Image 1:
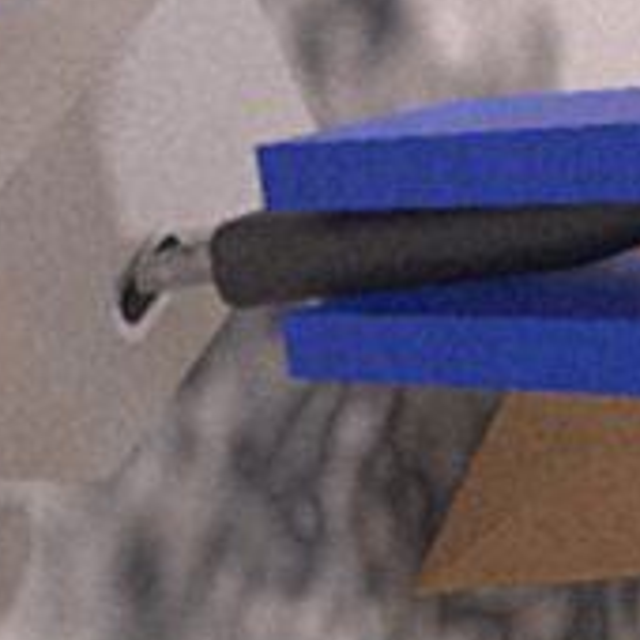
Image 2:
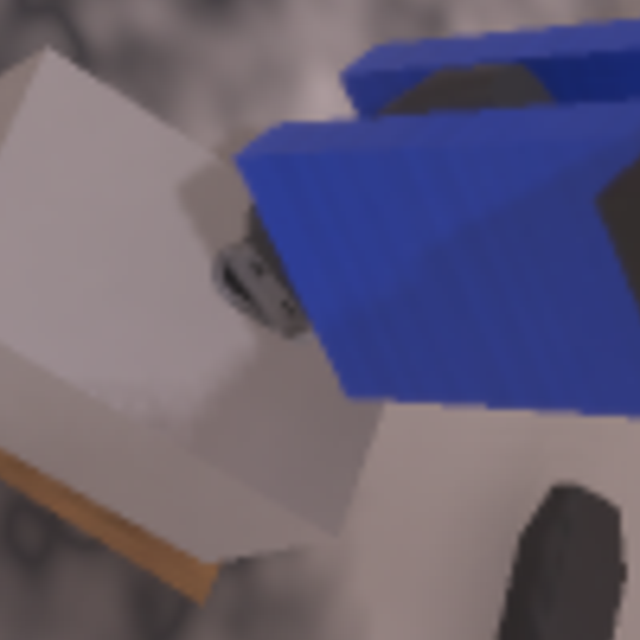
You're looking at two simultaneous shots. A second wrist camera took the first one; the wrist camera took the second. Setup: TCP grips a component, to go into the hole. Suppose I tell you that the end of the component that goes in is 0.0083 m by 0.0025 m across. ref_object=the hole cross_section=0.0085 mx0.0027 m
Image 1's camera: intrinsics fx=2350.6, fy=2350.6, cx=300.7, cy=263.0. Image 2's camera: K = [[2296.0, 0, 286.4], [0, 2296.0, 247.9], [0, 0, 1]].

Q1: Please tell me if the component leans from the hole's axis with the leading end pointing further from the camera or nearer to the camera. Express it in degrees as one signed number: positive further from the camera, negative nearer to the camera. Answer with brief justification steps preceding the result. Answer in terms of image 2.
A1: If it were straight, the component would be seen about 35° from end-on
It's seen about 31° from end-on
Its rear end leans 35 - 31 = 4° nearer to the camera, so its leading end points further from the camera
Answer: 4
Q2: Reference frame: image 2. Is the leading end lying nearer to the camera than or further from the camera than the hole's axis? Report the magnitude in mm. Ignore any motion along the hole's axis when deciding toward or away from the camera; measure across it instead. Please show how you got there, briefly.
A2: Image 2: leading end at (265, 292), hole at (269, 295)
Image 1: leading end at (162, 269), hole at (151, 279)
Let g be the gap along the axis, d the offset away from image 2's camera, and s the offset downward in image 2
s ≈ -0.4 mm
In image 2 it looks -0.2 mm out along the axis: 0.57 g + 0.82 d = -0.2
In image 1 it looks 0.8 mm out along the axis: 0.78 g - 0.09 d - 0.62 s = 0.8
Solving: g = 0.6 mm, d = -0.7 mm
Answer: Nearer, 0.7 mm
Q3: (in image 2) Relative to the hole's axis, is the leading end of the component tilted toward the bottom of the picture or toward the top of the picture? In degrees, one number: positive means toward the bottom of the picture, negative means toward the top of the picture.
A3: 6
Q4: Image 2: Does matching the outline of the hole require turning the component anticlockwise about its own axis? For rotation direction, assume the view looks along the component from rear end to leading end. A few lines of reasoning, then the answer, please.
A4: Across its leading end, its midline runs from (231, 247) to (299, 335)
Matched to the hole, that would run from (217, 266) to (311, 317)
So it's rolled about 27° clockwise
Answer: Yes
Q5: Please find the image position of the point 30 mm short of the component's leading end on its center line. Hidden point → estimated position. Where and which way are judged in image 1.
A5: (568, 214)
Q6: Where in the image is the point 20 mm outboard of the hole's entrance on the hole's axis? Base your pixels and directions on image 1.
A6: (396, 264)
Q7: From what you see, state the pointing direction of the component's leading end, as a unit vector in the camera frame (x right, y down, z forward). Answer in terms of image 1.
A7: [-0.88, 0.12, 0.47]
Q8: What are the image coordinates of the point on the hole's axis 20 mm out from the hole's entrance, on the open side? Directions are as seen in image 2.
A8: (430, 238)
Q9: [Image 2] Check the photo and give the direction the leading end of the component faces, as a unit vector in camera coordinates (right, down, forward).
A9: [-0.44, 0.29, 0.85]
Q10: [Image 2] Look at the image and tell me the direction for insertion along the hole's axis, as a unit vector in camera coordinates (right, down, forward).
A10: [-0.54, 0.21, 0.81]
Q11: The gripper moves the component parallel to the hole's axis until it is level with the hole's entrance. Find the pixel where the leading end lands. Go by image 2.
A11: (260, 293)
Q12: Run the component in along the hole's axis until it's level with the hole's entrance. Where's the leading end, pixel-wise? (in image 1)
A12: (154, 269)
